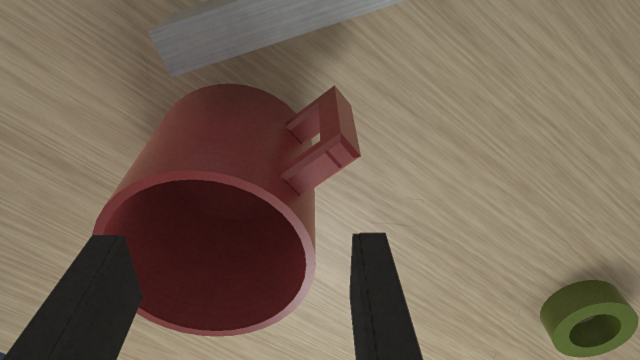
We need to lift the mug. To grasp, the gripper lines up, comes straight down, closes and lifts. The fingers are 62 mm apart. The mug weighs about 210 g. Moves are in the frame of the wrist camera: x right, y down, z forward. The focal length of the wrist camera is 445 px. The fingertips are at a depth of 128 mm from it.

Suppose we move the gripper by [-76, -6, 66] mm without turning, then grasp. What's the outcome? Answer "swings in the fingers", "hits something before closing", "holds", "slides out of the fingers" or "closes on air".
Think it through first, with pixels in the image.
Open fingertips: [23, 223] and [166, 221]
Their height above the table: 48 mm
Way in: clear.
The fingers overlap it by 32 mm from their tips.
Width at the pads: 5 mm
Once gripped, the pads press on it about 10° from head-on.
Weight: about 210 g
Center of mass: [235, 187], 44 mm horizontally from the middle of where it's gripped
The pads can hold that.
Answer: holds

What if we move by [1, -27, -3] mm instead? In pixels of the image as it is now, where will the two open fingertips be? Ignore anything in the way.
[132, 173] and [354, 171]

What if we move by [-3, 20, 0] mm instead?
[124, 336] and [340, 333]

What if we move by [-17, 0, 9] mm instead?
[90, 261] and [292, 259]
